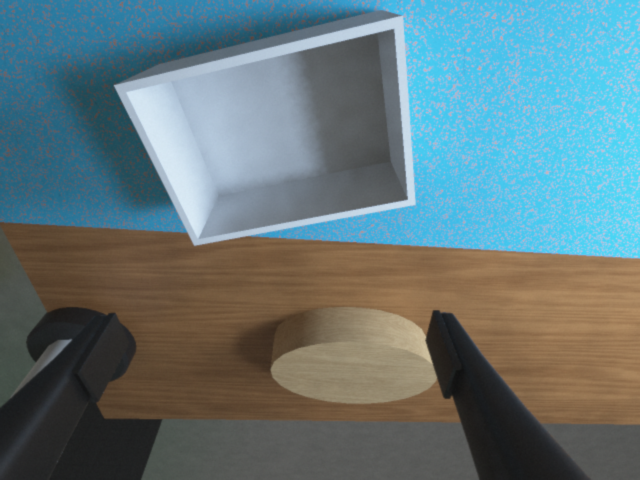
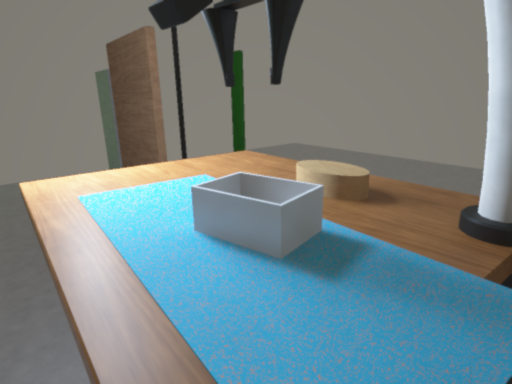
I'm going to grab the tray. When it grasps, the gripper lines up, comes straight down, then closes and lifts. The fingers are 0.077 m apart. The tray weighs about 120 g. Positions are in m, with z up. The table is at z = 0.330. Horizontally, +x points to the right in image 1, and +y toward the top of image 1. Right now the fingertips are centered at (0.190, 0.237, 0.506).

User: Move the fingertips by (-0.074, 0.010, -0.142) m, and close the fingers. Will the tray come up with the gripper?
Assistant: Yes.

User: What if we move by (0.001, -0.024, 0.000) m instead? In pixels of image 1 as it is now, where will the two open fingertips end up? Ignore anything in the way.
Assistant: (153, 384) and (418, 381)

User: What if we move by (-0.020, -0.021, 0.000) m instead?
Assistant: (74, 379) and (344, 376)

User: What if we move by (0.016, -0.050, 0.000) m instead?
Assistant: (220, 431) and (451, 428)

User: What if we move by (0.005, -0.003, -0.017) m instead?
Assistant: (167, 288) and (427, 286)

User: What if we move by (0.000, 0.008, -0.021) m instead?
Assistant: (146, 251) and (414, 249)

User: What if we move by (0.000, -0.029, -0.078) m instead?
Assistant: (213, 243) and (375, 242)

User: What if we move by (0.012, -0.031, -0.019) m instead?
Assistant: (210, 346) and (433, 344)
